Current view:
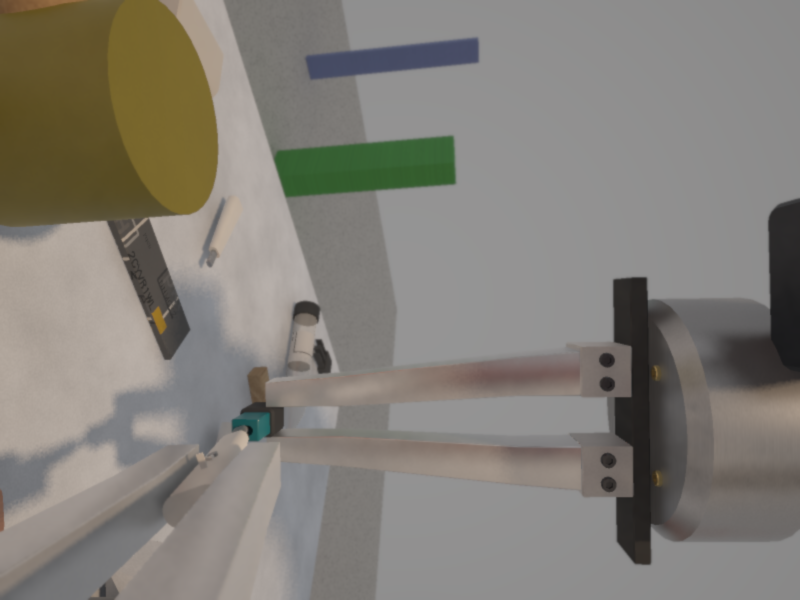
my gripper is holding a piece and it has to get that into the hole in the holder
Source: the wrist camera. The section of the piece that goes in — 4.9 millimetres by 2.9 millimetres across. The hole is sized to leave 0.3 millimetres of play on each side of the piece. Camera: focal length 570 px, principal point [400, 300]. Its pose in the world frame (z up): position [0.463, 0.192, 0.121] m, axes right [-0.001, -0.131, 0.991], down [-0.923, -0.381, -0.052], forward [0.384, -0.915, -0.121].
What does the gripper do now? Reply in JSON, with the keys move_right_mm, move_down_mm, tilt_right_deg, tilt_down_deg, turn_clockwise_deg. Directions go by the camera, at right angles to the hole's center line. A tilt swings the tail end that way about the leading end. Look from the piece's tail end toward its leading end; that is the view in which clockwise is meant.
{"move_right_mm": 1.2, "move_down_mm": 0.2, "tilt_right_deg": -11, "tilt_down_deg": -4, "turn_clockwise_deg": 17}
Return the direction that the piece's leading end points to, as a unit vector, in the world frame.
[0.45, -0.87, -0.21]
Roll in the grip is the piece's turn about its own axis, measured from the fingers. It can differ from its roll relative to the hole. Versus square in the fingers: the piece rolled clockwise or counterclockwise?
counterclockwise
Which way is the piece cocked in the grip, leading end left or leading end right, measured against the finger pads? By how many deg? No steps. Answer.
4° left
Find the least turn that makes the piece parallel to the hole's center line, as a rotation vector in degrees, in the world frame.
[-10, -4, -4]
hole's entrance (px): [244, 430]
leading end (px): [240, 430]
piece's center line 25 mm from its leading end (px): [224, 457]
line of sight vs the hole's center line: 24°
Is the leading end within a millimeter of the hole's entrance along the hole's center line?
yes
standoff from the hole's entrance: 1 mm
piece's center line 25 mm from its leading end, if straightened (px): [207, 451]
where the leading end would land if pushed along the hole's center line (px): [241, 430]
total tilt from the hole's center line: 11°
